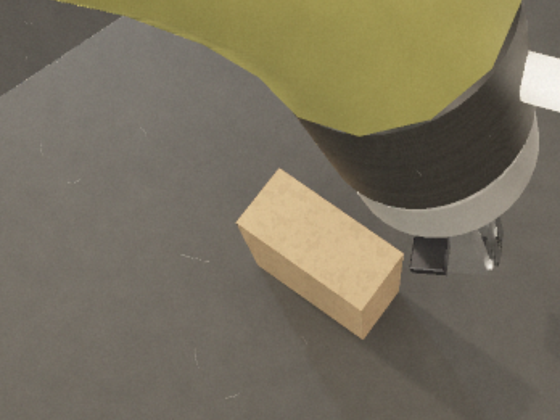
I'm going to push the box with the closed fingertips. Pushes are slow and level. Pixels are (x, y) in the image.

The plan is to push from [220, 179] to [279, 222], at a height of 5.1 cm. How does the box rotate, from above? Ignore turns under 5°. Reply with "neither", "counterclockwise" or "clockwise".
neither
